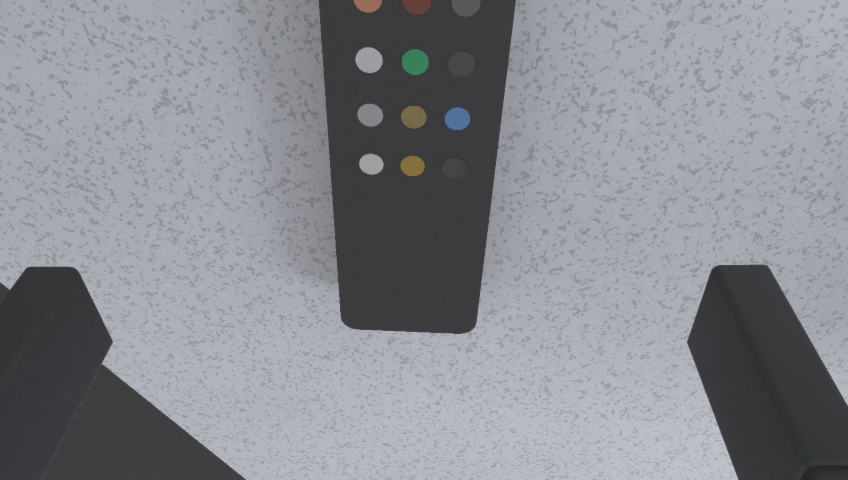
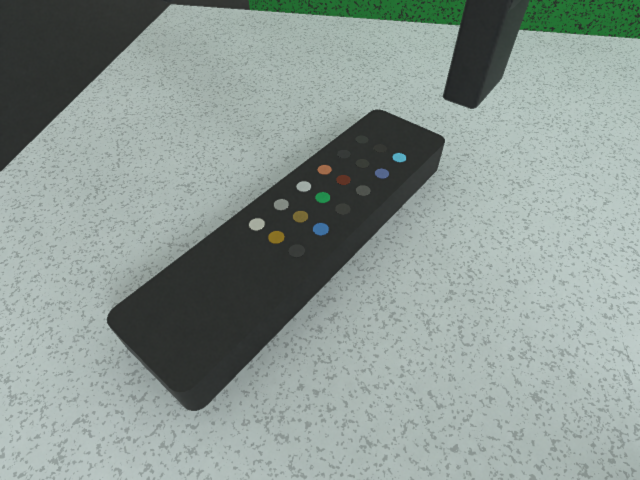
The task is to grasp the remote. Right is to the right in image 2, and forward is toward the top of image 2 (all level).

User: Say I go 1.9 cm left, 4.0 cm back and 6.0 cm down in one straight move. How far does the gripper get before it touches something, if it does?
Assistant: All the way
